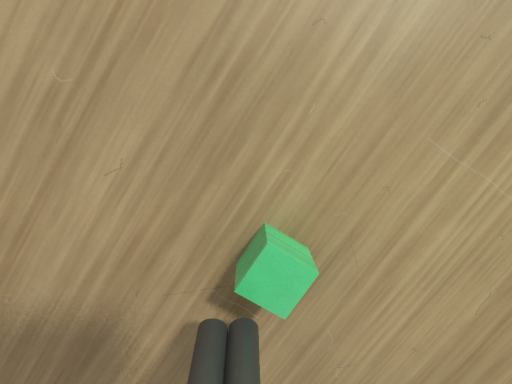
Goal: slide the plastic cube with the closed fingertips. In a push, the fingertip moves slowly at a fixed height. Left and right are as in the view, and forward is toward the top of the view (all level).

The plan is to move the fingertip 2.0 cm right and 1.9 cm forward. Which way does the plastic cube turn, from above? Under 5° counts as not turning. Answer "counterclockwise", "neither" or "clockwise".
counterclockwise
